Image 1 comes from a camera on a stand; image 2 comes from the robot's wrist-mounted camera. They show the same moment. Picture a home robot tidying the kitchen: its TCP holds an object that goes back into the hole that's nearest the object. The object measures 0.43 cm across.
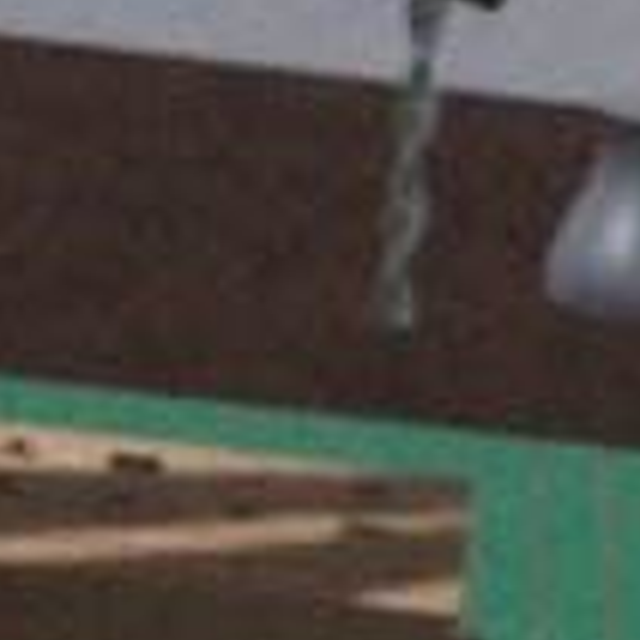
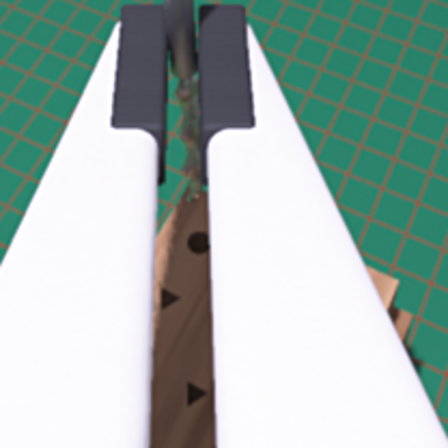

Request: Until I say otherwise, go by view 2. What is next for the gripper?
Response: It's lined up and straight, so guide it straight in.
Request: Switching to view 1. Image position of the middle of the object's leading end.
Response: (390, 322)
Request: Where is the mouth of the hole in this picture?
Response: (372, 491)
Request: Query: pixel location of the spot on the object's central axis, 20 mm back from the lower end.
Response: (412, 131)
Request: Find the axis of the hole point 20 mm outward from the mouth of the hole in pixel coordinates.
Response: (394, 305)
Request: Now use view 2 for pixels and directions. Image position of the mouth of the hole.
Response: (199, 242)
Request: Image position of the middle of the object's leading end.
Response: (195, 193)
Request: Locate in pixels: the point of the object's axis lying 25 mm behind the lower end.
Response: (188, 111)
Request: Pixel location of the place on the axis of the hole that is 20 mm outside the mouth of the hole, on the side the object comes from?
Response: (194, 187)
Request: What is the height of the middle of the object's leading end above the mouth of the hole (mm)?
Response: 18 mm
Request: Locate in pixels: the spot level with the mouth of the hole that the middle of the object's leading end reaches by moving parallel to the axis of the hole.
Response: (199, 243)
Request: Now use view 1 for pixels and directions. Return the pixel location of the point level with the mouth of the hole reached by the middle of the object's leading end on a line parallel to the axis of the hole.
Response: (371, 491)
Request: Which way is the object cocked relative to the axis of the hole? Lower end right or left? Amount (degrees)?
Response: 0.0°
